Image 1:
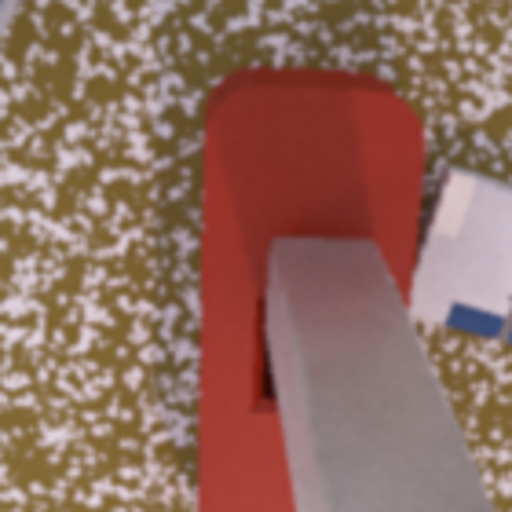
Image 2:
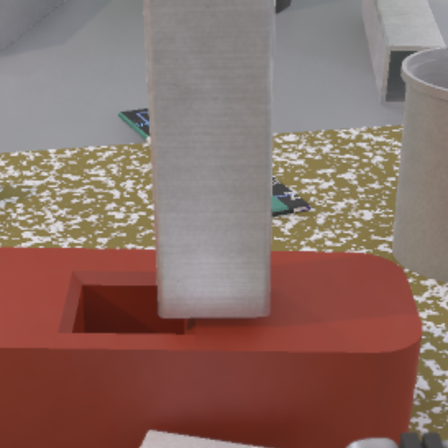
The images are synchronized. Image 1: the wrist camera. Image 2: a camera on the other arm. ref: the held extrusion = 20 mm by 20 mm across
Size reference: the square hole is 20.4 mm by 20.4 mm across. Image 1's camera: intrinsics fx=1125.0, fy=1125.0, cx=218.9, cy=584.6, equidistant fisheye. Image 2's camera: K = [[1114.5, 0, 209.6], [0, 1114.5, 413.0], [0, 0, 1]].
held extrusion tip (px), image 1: [321, 288]
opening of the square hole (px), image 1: [315, 358]
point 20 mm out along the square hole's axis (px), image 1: [325, 403]
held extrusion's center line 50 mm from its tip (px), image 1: [358, 414]
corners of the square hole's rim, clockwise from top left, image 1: [265, 308], [371, 311], [362, 406], [261, 403]
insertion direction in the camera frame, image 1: [-0.02, -0.58, 0.81]
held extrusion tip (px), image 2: [214, 290]
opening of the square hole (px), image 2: [130, 301]
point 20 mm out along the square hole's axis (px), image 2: [127, 200]
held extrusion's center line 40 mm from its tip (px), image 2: [210, 76]
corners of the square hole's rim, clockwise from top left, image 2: [81, 275], [186, 277], [184, 328], [70, 327]
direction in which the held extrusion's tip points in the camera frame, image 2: [0.02, 0.82, 0.57]
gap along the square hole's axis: 2.4 mm
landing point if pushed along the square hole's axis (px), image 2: [214, 301]
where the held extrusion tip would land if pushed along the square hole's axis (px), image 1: [319, 284]
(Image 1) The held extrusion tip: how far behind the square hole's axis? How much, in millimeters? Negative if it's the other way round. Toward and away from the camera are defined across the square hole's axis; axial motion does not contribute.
-14.9
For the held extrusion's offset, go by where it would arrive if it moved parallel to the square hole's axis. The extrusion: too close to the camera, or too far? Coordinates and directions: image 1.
Too close
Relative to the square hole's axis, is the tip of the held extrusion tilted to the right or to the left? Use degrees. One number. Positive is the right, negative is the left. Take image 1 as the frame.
-1
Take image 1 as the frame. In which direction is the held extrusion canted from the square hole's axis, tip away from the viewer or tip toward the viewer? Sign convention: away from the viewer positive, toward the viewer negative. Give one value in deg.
-2
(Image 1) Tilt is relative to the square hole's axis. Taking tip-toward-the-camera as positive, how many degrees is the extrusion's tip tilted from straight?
2 degrees
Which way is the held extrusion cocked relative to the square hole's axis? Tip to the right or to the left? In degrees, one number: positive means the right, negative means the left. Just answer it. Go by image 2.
2
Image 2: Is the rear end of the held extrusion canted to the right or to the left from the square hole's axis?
left
